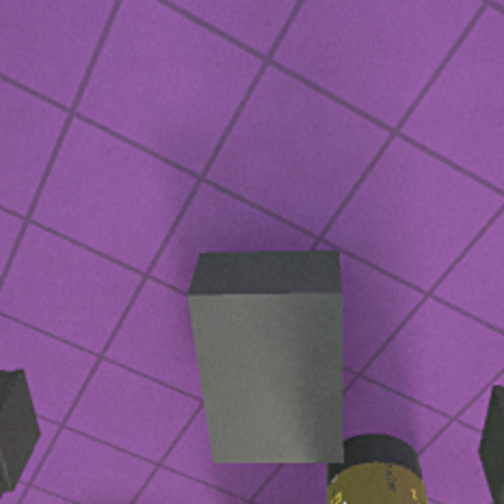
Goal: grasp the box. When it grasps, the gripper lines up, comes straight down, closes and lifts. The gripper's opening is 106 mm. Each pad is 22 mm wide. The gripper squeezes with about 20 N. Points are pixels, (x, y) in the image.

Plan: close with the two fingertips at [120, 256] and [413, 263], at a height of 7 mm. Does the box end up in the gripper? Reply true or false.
true
